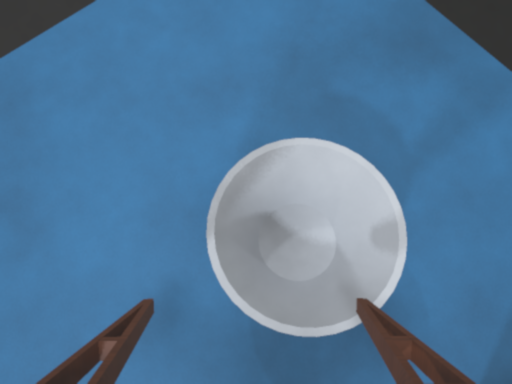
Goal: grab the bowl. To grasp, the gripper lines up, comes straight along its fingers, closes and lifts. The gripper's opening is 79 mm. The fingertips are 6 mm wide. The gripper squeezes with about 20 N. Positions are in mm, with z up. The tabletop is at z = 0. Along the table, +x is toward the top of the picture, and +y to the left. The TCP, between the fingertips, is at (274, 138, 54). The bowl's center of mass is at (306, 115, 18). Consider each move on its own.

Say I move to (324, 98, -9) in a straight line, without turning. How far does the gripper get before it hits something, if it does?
About 28 mm

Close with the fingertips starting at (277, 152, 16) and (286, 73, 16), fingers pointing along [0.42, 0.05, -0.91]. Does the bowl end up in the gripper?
No.

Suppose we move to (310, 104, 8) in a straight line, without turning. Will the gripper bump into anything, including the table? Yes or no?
Yes

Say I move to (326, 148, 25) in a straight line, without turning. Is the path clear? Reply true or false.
true
